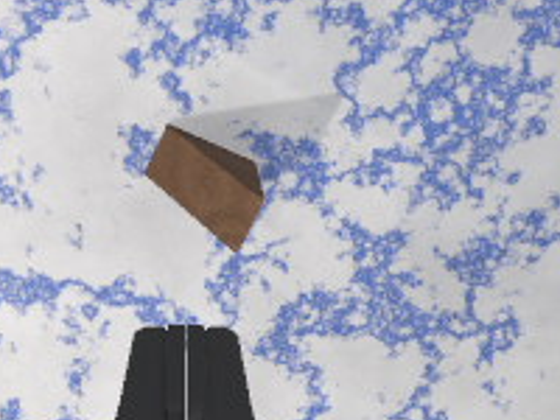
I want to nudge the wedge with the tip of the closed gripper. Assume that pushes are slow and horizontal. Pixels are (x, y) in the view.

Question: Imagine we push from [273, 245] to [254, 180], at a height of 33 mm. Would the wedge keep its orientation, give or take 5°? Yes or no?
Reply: No

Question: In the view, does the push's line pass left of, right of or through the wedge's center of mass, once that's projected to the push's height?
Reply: Right of it
